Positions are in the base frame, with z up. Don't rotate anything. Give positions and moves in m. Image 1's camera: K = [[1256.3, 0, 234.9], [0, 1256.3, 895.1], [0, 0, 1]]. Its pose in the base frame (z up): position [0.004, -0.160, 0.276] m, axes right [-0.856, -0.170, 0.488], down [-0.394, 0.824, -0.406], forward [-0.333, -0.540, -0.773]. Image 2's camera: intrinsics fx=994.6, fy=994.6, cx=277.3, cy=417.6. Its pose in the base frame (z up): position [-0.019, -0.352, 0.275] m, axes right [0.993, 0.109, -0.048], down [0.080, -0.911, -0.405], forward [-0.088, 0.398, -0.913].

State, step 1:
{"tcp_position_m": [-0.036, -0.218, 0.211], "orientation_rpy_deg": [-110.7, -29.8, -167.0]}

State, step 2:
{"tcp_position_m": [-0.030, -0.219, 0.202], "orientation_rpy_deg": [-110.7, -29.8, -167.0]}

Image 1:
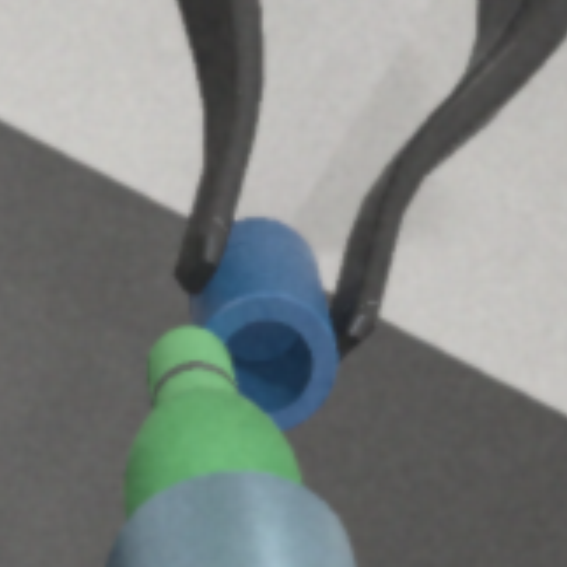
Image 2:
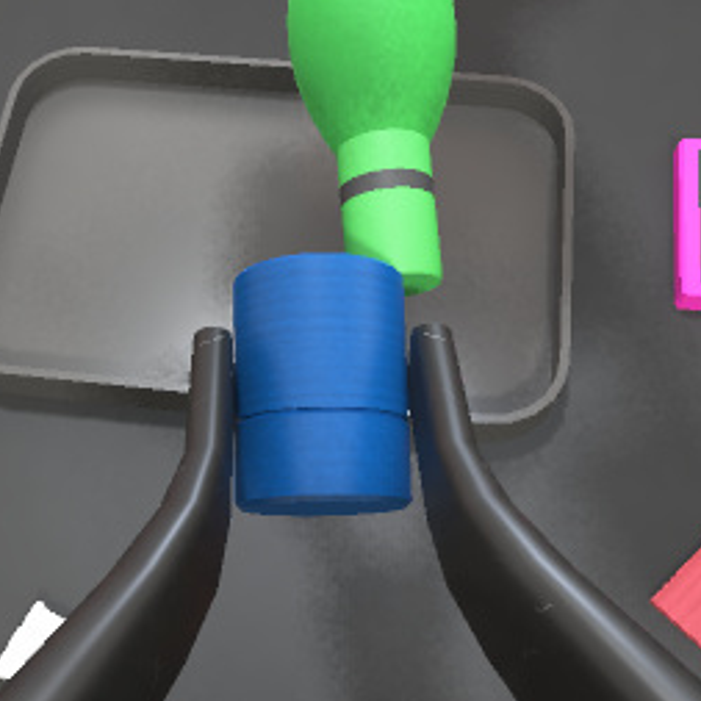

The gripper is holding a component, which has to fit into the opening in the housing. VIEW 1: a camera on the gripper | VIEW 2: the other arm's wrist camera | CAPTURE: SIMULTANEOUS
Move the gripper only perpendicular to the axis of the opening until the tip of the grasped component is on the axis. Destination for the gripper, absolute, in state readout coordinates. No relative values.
[-0.038, -0.221, 0.206]
